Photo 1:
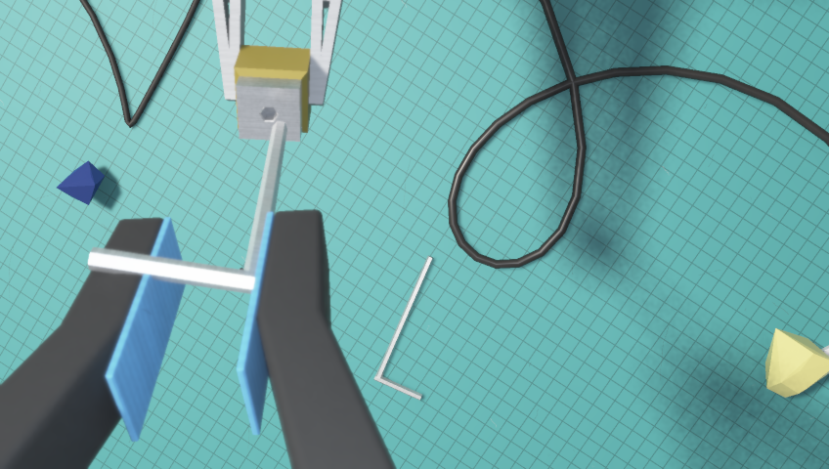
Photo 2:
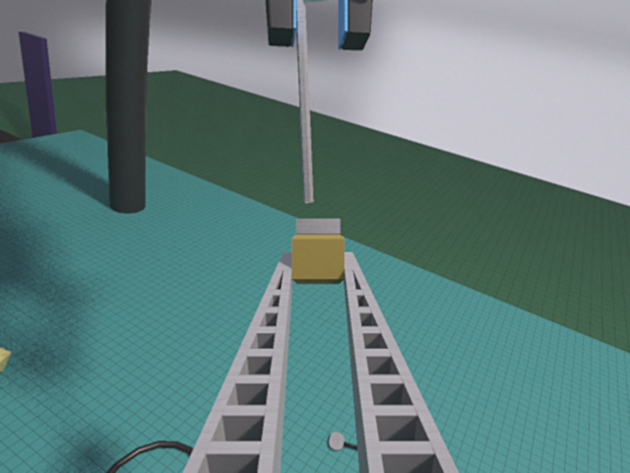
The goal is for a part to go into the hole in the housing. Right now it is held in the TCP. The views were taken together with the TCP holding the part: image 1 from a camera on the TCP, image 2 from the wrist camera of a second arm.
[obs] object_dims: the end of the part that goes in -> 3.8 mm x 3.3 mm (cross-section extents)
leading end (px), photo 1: [280, 127]
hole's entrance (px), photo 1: [268, 114]
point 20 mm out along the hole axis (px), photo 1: [259, 154]
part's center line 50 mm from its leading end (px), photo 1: [264, 215]
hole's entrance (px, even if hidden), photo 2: [317, 220]
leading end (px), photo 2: [308, 202]
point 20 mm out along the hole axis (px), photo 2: [317, 168]
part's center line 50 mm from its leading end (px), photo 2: [302, 68]
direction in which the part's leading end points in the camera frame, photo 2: [0.04, 0.99, 0.09]
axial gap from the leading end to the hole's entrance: 6.9 mm
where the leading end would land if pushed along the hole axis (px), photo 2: [308, 220]
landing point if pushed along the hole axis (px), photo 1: [282, 114]

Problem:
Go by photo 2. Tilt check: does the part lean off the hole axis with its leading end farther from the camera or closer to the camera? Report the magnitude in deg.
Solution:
farther, 9°

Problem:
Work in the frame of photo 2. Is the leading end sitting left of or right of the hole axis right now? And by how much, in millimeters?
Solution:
left, 3.6 mm

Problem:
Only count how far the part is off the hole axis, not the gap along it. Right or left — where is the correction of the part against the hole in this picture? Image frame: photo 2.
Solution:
Right

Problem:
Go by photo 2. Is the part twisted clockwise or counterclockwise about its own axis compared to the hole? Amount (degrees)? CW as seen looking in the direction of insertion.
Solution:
clockwise, 10°
